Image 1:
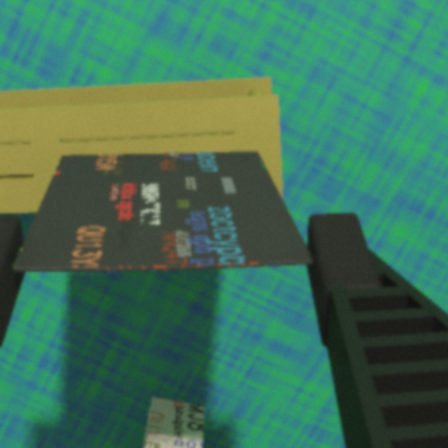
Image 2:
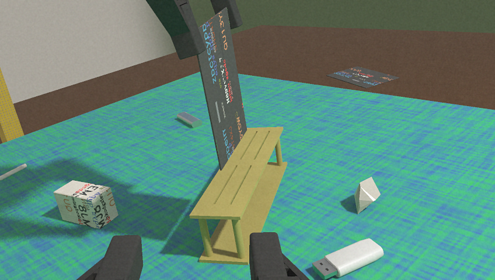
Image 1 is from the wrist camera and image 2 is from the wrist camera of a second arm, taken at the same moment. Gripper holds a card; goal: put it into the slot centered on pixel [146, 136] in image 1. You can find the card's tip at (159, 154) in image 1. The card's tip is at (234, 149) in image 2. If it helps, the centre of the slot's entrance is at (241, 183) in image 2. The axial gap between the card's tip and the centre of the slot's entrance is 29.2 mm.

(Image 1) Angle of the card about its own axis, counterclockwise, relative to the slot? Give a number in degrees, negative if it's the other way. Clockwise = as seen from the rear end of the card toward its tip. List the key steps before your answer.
Across its tip, its midline runs from (67, 156) to (252, 152)
Matched to the slot, that would run from (67, 160) to (252, 148)
So it's rolled about 3° clockwise
=> -3
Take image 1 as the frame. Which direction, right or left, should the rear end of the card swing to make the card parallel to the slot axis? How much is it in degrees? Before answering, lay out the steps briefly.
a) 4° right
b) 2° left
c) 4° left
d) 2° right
Tip at (159, 154)
50 mm back along its center line: (161, 208)
If it were straight, that would be at (145, 211)
The difference has a component of 15.6 px right
At about 4.58 px/mm, that's 15.6 / 4.58 = 3.4 mm
Its rear end leans asin(3.4 / 50) = 4° that way, so its tip points left
=> c
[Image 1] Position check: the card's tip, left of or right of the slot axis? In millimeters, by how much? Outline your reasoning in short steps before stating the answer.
Tip at (159, 154), slot at (146, 136)
Gap along the axis ≈ 29.2 mm
Pushed straight in, it lands at (165, 131)
Its miss has a component of 19.1 px right
Scale that way ≈ 3.24 px/mm
Offset = 19.1 / 3.24 = 5.9 mm
=> right, 5.9 mm
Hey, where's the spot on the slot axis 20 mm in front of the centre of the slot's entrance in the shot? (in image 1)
(141, 152)
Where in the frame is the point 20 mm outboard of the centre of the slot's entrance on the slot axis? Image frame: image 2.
(237, 157)
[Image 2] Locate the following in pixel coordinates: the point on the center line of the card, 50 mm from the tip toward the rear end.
(221, 77)
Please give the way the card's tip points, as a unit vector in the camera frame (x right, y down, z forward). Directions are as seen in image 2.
[0.15, 0.88, 0.45]
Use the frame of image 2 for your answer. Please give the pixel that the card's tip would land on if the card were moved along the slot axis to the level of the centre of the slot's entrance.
(241, 187)
